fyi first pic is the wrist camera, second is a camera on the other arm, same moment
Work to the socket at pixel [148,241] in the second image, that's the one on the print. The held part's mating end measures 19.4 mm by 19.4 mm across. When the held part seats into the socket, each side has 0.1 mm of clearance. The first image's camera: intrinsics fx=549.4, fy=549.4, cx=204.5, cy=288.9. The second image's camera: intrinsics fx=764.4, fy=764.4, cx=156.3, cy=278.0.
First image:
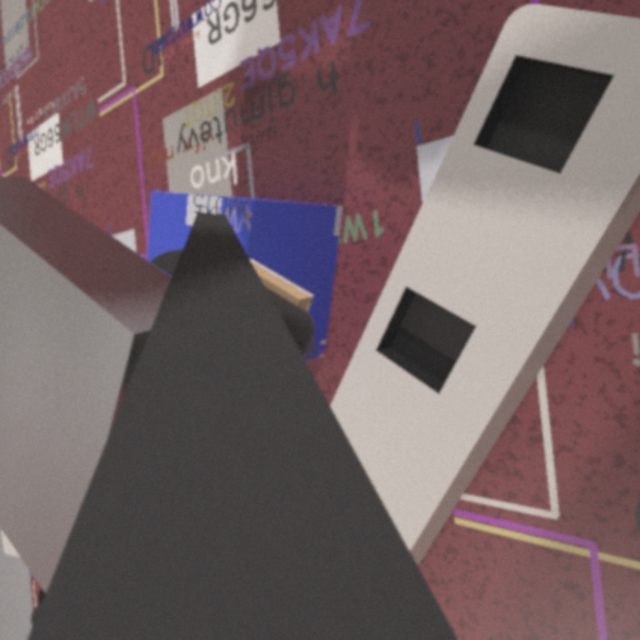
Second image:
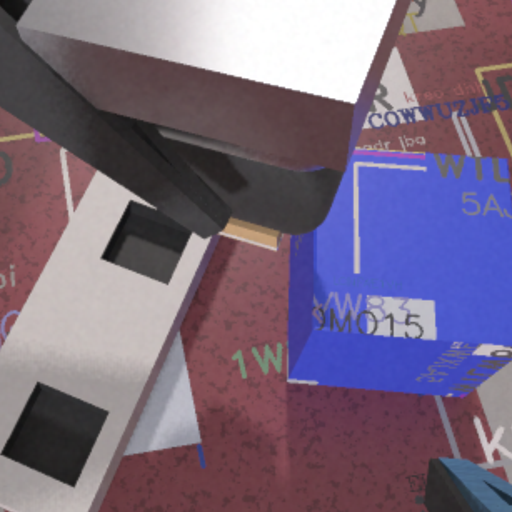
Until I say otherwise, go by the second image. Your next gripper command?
Tilt the held part's rear end 8 degrees right and 3 degrees to the near side, pivoting on its leading end. Move the held part 25 mm left and 5 mm to the far side. Then push it straight in.
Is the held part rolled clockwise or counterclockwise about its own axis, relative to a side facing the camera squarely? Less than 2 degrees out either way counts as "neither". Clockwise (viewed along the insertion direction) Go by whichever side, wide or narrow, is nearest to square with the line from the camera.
Clockwise
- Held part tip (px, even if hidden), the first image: [278, 308]
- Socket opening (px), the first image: [422, 339]
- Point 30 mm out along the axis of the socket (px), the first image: [351, 355]
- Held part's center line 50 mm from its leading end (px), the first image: [122, 350]
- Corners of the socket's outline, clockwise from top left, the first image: [406, 285], [476, 326], [439, 394], [375, 350]
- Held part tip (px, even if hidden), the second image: [250, 214]
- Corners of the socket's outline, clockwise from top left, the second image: [130, 199], [196, 223], [168, 285], [99, 258]
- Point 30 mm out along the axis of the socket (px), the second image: [146, 182]
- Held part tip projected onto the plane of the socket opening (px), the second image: [240, 263]
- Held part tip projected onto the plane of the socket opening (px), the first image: [341, 301]
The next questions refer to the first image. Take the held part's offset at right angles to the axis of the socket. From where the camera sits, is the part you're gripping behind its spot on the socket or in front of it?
Behind
